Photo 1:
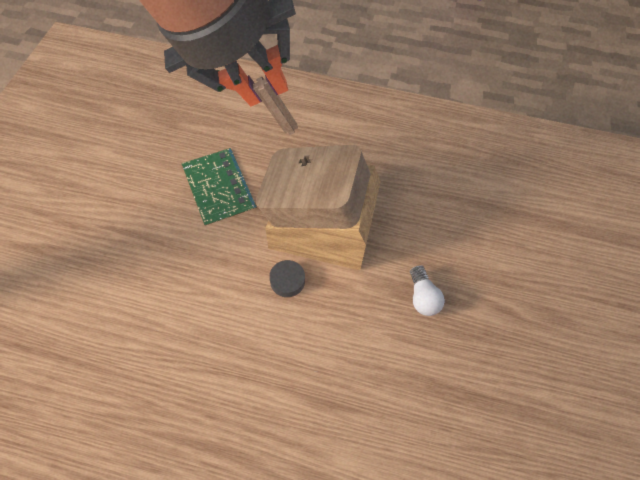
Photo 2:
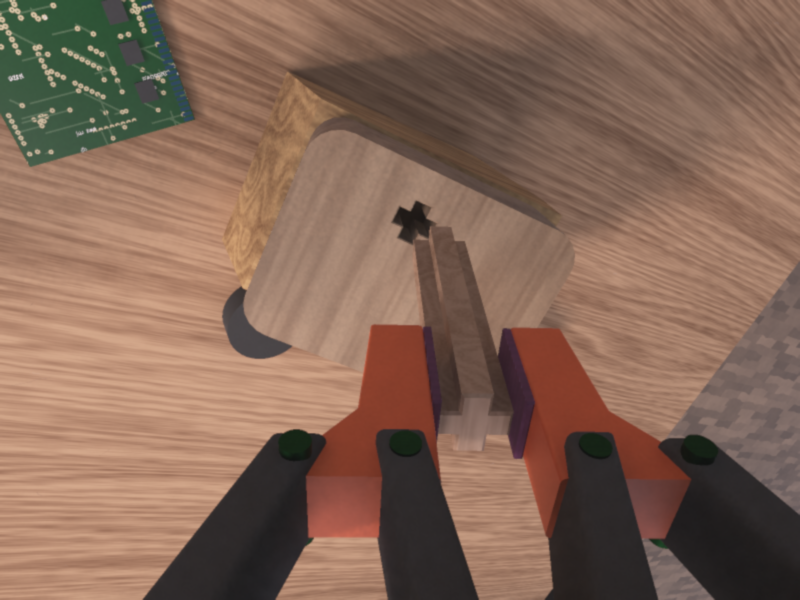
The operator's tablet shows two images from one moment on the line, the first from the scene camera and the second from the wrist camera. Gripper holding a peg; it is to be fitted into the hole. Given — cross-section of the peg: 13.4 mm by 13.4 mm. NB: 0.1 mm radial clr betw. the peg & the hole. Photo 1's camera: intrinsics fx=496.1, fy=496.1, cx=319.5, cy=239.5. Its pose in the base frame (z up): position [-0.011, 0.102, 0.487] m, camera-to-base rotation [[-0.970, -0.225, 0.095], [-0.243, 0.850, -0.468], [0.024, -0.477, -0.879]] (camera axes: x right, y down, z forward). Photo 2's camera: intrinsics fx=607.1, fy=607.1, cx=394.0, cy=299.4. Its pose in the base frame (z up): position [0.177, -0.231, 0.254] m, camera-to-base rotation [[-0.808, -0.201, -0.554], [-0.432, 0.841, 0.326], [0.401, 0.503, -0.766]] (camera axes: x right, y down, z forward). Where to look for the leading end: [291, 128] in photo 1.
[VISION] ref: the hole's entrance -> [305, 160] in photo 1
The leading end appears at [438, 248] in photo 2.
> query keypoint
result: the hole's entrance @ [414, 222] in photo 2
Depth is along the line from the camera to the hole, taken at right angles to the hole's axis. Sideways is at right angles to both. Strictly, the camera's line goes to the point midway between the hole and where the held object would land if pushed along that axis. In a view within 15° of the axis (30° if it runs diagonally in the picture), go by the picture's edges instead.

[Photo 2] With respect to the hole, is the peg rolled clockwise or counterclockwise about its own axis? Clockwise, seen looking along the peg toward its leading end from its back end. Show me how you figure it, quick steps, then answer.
Across its leading end, its midline runs from [414, 248] to [461, 249]
Matched to the hole, that would run from [417, 239] to [458, 257]
So it's rolled about 23° counterclockwise
So: Counterclockwise
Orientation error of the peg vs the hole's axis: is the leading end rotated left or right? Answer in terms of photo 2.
Right
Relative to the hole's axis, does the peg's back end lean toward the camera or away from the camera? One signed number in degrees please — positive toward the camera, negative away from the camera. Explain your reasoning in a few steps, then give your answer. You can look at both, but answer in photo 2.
If it were straight, the peg would be seen about 20° from end-on
It's seen about 28° from end-on
Its back end leans 28 - 20 = 8° away from the camera, so its leading end points toward the camera
So: -8
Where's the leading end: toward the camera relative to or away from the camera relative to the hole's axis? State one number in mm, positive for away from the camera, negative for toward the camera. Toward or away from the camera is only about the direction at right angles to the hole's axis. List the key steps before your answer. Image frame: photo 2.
Photo 2: leading end at [438, 248], hole at [414, 222]
Photo 1: leading end at [291, 128], hole at [305, 160]
Let g be the gap along the axis, d the offset away from photo 2's camera, and s the offset to the right in photo 2
s ≈ 3.6 mm
In photo 2 it looks 8.5 mm out along the axis: 0.29 g + 0.96 d - 0.03 s = 8.5
In photo 1 it looks 31.7 mm out along the axis: 0.74 g - 0.66 d + 0.12 s = 31.7
Solving: g = 39.6 mm, d = -3.0 mm
So: -3.0
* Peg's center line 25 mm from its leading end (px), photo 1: [280, 112]
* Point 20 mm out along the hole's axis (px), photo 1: [297, 146]
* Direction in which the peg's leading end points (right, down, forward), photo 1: [0.34, 0.38, 0.86]
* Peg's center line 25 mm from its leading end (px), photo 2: [448, 299]
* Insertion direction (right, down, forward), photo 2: [-0.07, -0.39, 0.92]
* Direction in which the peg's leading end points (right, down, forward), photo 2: [-0.03, -0.53, 0.84]
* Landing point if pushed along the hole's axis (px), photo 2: [421, 210]
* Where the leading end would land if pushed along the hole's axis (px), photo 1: [306, 156]
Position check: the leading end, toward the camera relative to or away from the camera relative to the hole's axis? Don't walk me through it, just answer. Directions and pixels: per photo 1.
Away
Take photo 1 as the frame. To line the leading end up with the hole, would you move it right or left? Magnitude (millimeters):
2.9 mm left
